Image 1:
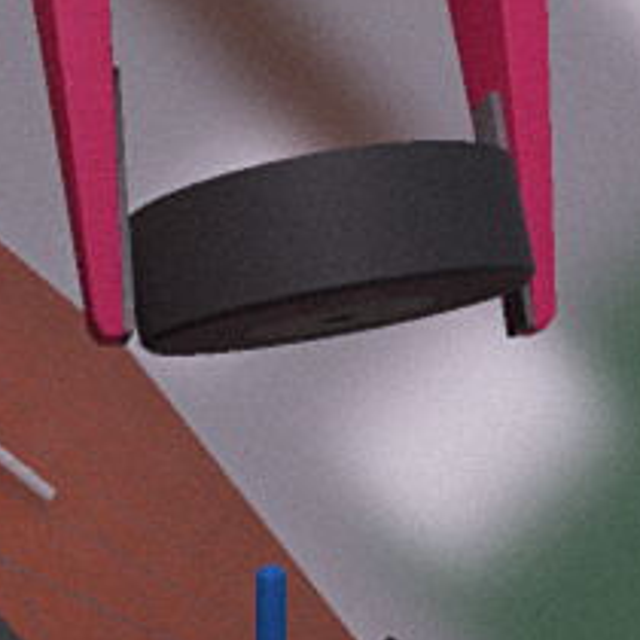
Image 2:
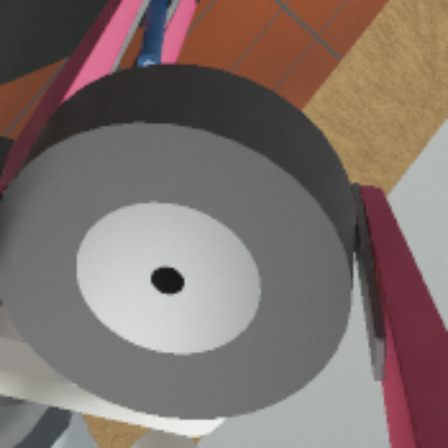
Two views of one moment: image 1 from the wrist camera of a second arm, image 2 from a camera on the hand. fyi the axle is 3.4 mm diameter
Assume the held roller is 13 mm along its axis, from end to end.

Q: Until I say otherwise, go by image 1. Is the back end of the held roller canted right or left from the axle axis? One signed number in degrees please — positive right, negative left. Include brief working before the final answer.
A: Leading end at (340, 318)
10 mm back along its center line: (324, 229)
If it were straight, that would be at (340, 226)
The difference has a component of 16.2 px left
At about 9.13 px/mm, that's 16.2 / 9.13 = 1.8 mm
Its back end leans asin(1.8 / 10) = 10° that way, so its leading end points right
Final answer: -10
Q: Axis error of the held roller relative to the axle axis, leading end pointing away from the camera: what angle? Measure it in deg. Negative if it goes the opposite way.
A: -8
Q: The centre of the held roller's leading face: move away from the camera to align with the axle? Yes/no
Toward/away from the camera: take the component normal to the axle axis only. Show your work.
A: Image 1: leading end at (340, 318), axle at (271, 566)
Image 2: leading end at (189, 205), axle at (149, 65)
Let g be the gap along the axis, d the offset away from image 1's camera, and s the offset to the right in image 1
s ≈ 7.6 mm
In image 1 it looks 26.3 mm out along the axis: 0.97 g + 0.24 d - 0.01 s = 26.3
In image 2 it looks 17.0 mm out along the axis: 0.68 g - 0.72 d + 0.12 s = 17.0
Solving: g = 26.5 mm, d = 2.7 mm
Final answer: no
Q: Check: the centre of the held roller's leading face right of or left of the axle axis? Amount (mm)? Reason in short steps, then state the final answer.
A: Leading end at (340, 318), axle at (271, 566)
Gap along the axis ≈ 26.5 mm
Pushed straight on, it lands at (341, 559)
Its miss has a component of 69.8 px right
Scale that way ≈ 9.24 px/mm
Offset = 69.8 / 9.24 = 7.6 mm
Final answer: right, 7.6 mm
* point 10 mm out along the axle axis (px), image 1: (271, 473)
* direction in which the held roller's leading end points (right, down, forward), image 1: [0.19, 0.98, -0.11]
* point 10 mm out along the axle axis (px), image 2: (142, 113)
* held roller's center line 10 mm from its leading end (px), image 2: (173, 260)
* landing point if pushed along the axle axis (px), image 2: (201, 65)
